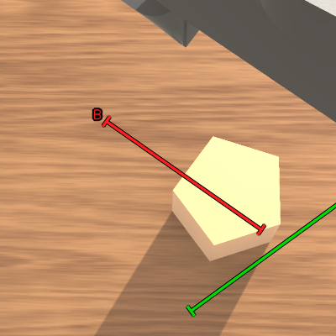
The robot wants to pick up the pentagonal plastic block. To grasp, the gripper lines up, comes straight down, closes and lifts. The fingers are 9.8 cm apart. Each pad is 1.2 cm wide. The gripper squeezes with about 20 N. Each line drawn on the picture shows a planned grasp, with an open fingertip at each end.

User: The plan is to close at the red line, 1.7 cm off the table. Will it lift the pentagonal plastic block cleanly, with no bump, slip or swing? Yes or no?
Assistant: No
